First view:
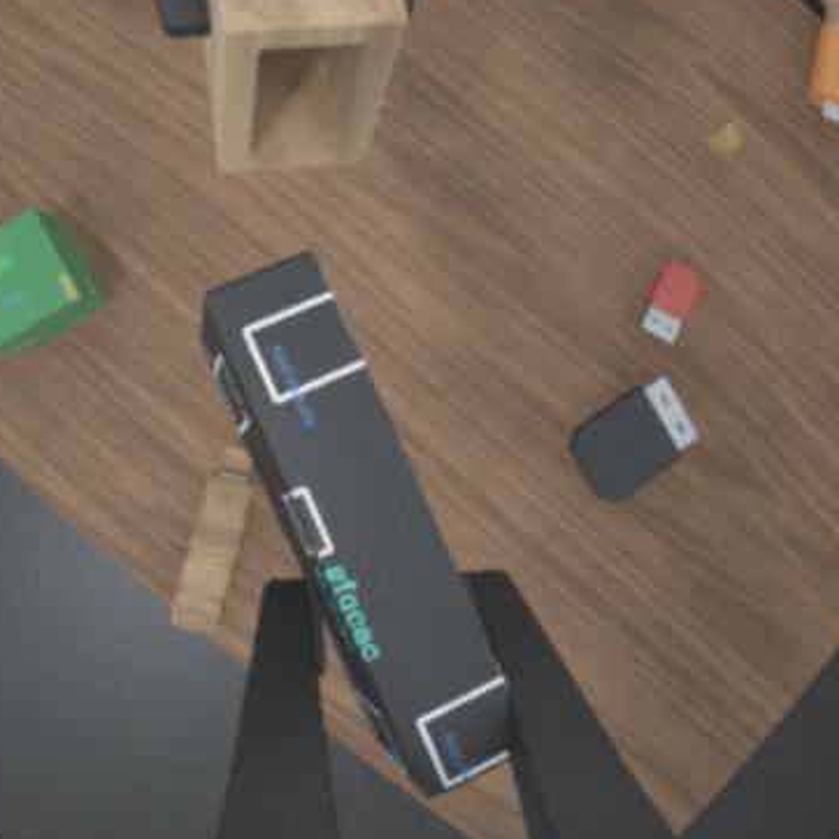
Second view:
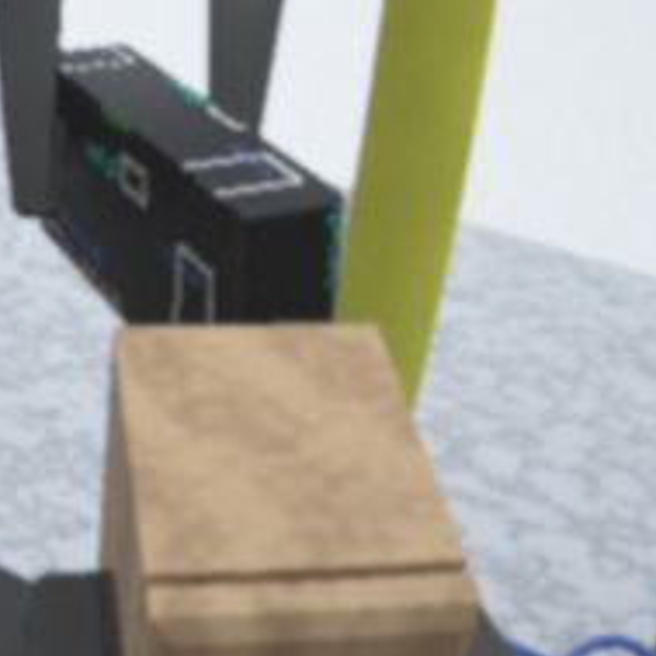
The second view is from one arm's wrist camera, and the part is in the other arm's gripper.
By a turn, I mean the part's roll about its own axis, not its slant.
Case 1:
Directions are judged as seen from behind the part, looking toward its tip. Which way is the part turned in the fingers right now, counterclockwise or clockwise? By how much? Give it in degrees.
2 degrees clockwise
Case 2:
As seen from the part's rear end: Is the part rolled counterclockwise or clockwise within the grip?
Clockwise
